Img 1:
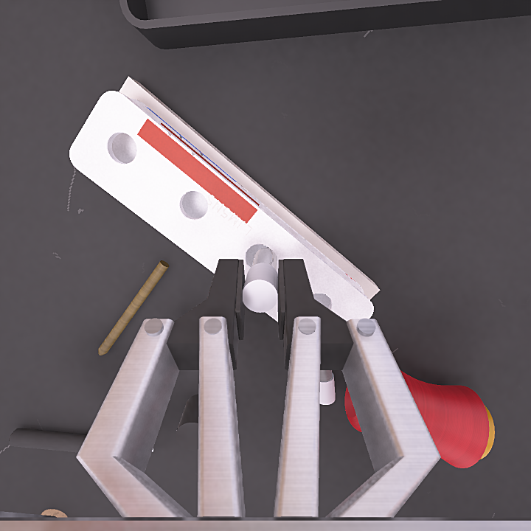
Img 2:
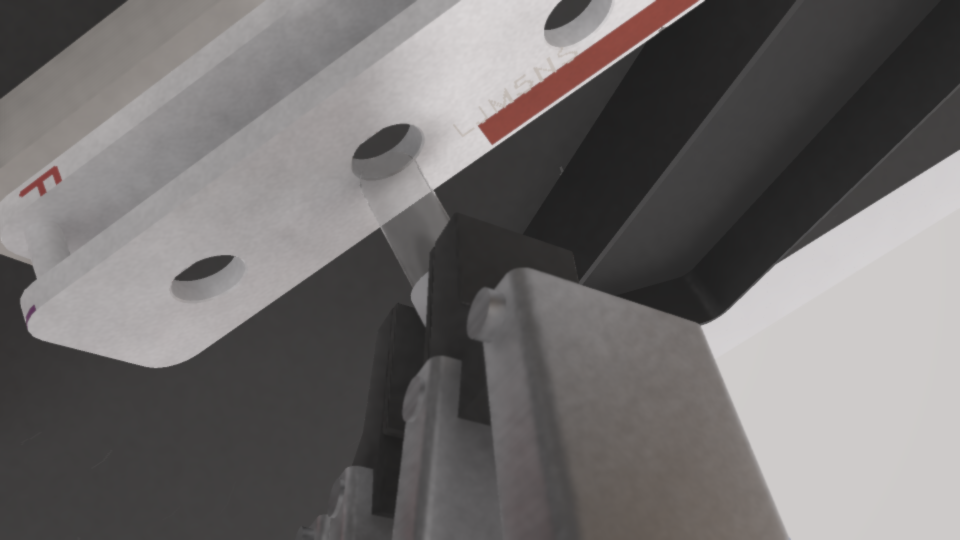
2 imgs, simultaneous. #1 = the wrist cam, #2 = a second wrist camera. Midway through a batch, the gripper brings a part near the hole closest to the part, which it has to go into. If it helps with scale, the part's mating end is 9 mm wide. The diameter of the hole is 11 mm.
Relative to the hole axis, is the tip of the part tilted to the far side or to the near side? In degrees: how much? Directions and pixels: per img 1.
2 deg to the near side
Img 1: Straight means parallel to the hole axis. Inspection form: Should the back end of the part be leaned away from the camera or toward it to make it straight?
The back end should be leaned 2° toward the camera.
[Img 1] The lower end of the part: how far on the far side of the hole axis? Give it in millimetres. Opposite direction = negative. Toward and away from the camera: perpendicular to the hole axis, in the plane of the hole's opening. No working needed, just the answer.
0
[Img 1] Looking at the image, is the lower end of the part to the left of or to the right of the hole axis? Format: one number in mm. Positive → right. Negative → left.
3
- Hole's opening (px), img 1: (258, 257)
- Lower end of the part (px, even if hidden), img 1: (265, 258)
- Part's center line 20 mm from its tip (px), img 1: (262, 277)
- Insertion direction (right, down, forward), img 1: [0.02, -0.31, 0.95]
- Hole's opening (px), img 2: (388, 152)
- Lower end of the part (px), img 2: (386, 171)
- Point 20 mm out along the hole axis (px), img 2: (452, 261)
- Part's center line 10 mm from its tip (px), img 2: (414, 223)
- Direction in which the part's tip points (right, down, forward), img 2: [-0.45, -0.77, 0.45]
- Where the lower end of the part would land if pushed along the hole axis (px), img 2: (382, 165)
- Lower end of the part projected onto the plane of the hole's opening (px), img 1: (265, 257)
